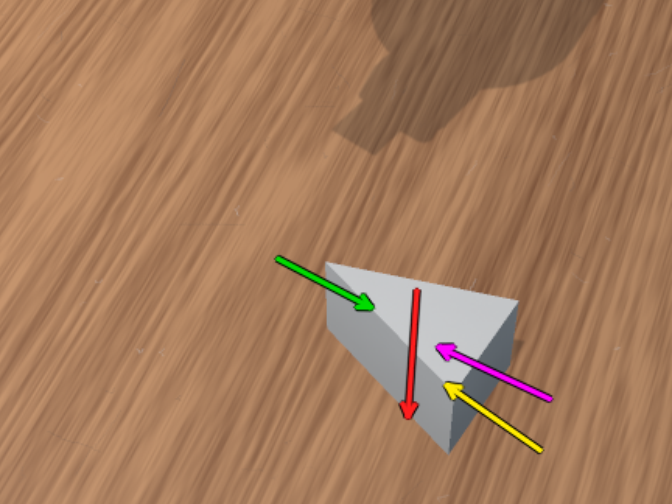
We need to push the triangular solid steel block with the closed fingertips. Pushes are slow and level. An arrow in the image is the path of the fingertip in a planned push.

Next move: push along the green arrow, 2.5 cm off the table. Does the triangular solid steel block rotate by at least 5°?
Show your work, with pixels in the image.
The push goes from (278, 258) to (370, 307).
In the image, it goes mostly right.
The center of mass is at (429, 350). Projected to the push's height, it's at (430, 340).
The push's line passes through the center of mass.
Pushing right, through the center of mass, slides it with almost no turn.
Answer: No
